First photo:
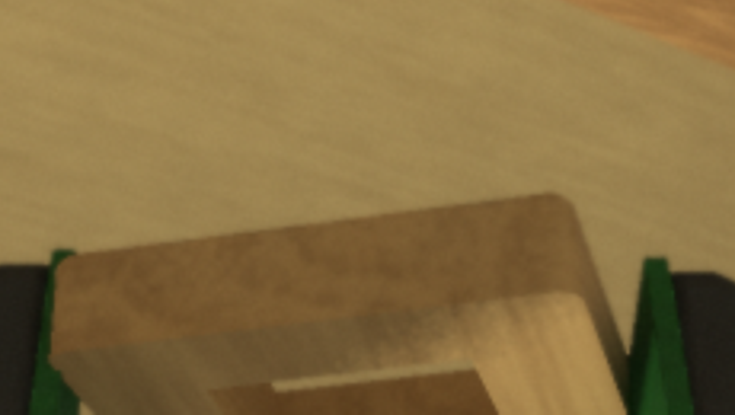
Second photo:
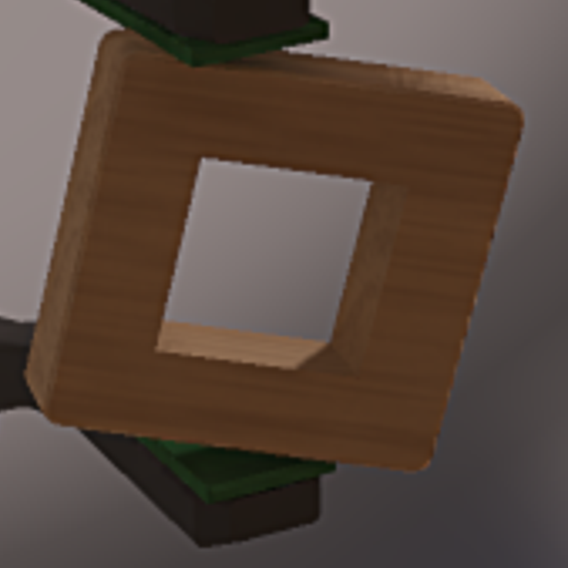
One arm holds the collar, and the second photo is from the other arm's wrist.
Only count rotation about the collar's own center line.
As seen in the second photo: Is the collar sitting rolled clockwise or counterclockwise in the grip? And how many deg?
15° clockwise
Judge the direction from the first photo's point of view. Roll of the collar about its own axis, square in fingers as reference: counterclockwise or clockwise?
Counterclockwise
